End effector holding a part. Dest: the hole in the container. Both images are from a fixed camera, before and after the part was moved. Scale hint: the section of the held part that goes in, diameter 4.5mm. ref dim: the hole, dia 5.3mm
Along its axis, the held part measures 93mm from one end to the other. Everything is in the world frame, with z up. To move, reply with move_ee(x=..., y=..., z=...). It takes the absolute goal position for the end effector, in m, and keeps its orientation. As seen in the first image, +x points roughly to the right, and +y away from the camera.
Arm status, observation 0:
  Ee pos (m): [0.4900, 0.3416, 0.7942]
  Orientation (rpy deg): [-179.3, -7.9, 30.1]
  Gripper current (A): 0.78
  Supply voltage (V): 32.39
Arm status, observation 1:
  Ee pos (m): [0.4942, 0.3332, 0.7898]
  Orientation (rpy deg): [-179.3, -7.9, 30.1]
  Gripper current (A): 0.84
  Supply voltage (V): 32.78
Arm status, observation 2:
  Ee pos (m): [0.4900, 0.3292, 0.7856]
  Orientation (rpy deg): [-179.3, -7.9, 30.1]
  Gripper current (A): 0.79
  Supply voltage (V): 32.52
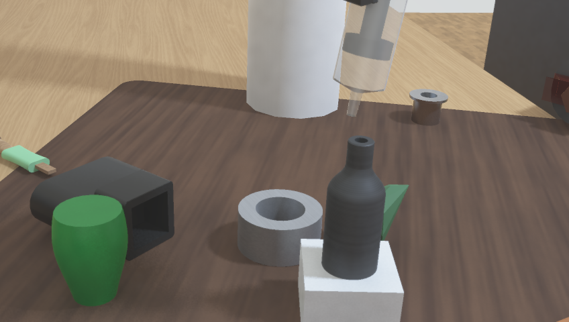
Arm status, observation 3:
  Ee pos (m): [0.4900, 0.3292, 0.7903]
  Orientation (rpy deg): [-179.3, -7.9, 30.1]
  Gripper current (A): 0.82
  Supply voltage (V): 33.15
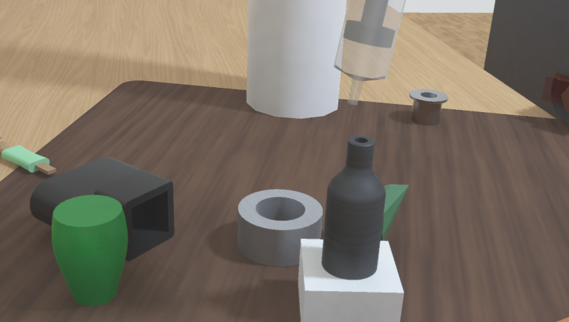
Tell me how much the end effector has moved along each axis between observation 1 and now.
[-0.0042, -0.0040, 0.0005]
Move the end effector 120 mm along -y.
move_ee(x=0.4900, y=0.2092, z=0.7903)
